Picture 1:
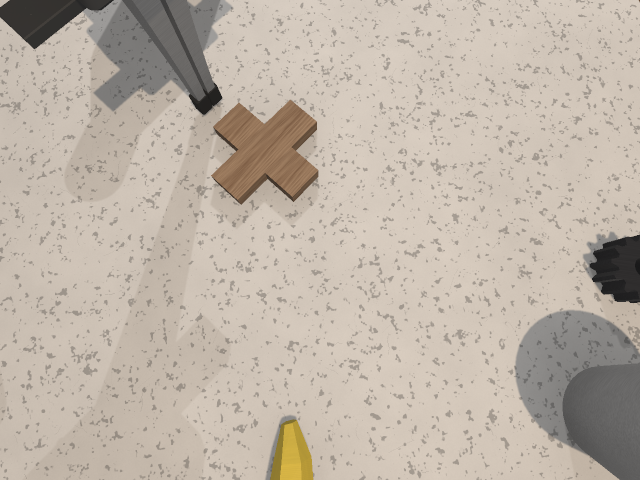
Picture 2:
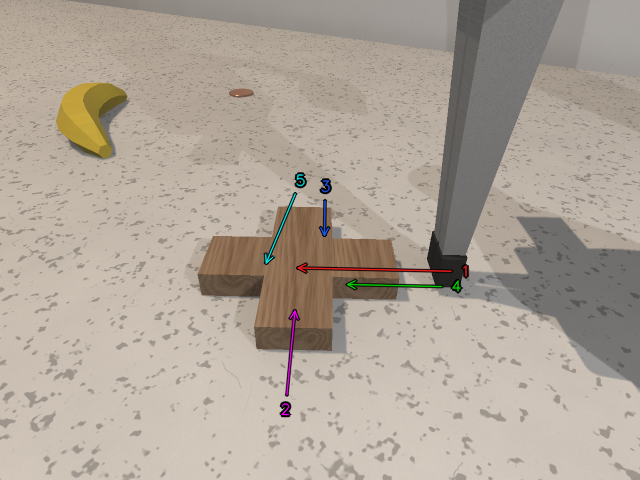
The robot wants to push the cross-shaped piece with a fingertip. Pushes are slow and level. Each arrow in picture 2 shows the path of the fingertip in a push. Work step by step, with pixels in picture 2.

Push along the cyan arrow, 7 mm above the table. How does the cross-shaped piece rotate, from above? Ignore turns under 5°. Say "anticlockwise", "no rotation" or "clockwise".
Center of mass: (300, 266)
Path: (295, 193) to (266, 262)
Looking along the push, its line passes 15 mm right of the center of mass.
Pushing on the right turns it counterclockwise.
Answer: anticlockwise
